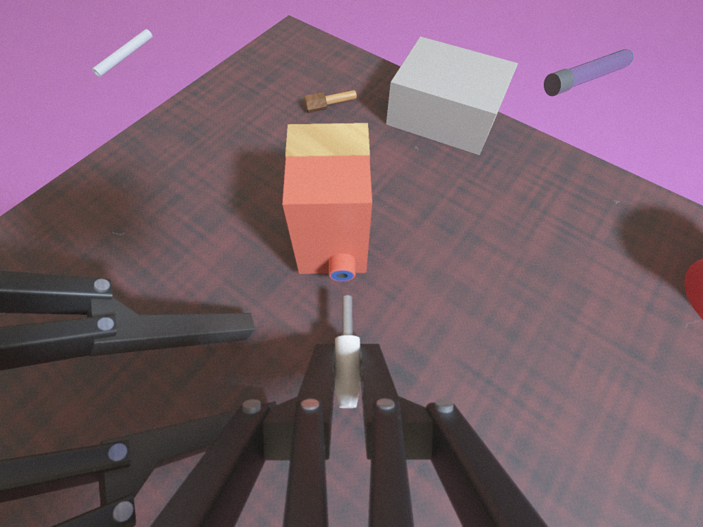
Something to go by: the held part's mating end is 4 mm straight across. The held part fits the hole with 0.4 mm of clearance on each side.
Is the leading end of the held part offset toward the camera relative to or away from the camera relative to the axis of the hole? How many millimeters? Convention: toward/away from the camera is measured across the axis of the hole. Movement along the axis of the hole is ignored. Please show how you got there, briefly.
Leading end at (347, 295), hole at (342, 275)
Gap along the axis ≈ 8.9 mm
Pushed straight in, it lands at (346, 276)
Its miss has a component of 0.9 px away from the camera
Scale that way ≈ 1.08 px/mm
Offset = 0.9 / 1.08 = 0.8 mm
So: Away, 0.8 mm
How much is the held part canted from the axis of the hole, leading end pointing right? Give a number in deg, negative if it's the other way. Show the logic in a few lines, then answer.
Leading end at (347, 295)
30 mm back along its center line: (347, 369)
If it were straight, that would be at (348, 369)
The difference has a component of 1.1 px left
At about 2.66 px/mm, that's 1.1 / 2.66 = 0.4 mm
Its back end leans asin(0.4 / 30) = 1° that way, so its leading end points right
So: 1
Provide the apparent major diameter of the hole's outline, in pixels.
11 px
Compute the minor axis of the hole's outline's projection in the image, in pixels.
5 px
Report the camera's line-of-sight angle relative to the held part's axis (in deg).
69°
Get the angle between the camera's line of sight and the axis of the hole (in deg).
63°
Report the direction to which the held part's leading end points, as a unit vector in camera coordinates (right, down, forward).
[-0.01, -0.90, 0.43]
